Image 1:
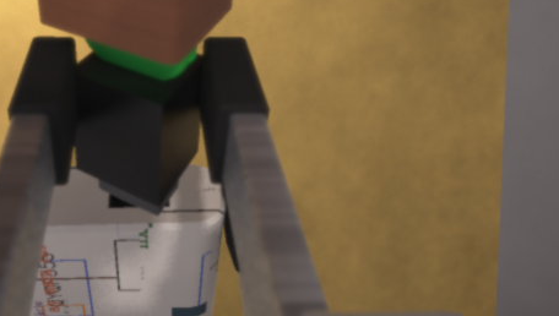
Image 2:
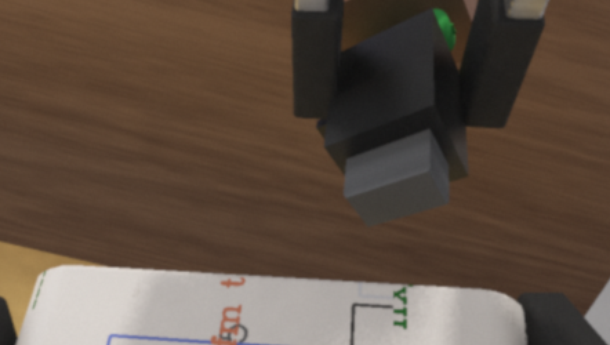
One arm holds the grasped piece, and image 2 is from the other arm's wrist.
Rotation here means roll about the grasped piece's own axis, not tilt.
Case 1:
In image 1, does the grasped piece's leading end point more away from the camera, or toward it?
away

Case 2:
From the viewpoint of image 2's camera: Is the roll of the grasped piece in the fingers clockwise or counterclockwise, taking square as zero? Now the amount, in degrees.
31° counterclockwise

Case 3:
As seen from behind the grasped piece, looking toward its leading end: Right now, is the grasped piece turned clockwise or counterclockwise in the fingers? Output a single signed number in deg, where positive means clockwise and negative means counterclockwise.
31

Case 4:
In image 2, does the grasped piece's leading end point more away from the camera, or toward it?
toward

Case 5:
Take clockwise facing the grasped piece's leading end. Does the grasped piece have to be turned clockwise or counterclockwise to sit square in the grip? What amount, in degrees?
31° clockwise
